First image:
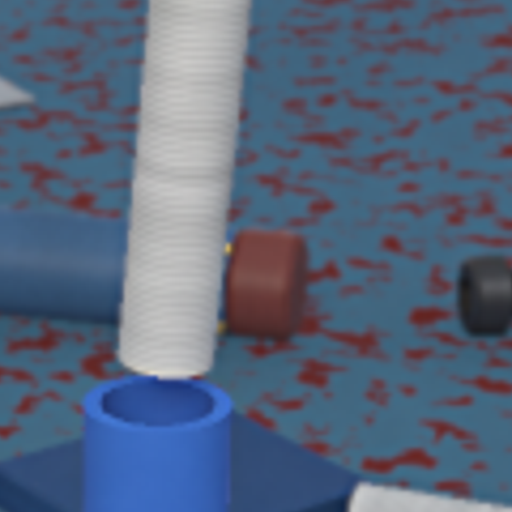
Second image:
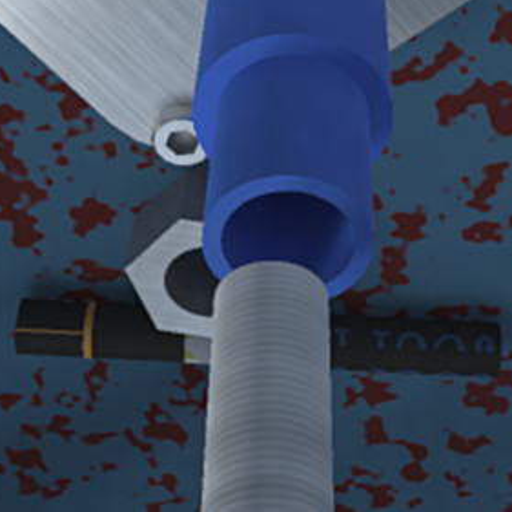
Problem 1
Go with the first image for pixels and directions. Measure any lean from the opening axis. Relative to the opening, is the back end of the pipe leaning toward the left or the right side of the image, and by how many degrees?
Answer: Toward the right side, 4 degrees
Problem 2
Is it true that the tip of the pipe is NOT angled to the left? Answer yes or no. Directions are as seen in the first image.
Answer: no
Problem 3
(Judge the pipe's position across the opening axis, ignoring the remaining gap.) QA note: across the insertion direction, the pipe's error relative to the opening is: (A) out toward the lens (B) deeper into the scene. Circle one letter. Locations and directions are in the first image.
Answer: A
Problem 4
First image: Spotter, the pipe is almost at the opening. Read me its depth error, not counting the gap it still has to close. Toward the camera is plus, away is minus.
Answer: +1.5 mm
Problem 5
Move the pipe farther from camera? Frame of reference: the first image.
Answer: Yes
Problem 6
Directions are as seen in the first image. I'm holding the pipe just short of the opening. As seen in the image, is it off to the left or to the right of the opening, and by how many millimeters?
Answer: To the right, 0.6 mm
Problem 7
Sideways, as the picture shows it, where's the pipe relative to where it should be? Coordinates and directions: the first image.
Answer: Too far right
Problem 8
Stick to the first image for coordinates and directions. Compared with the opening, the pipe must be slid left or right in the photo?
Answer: Left
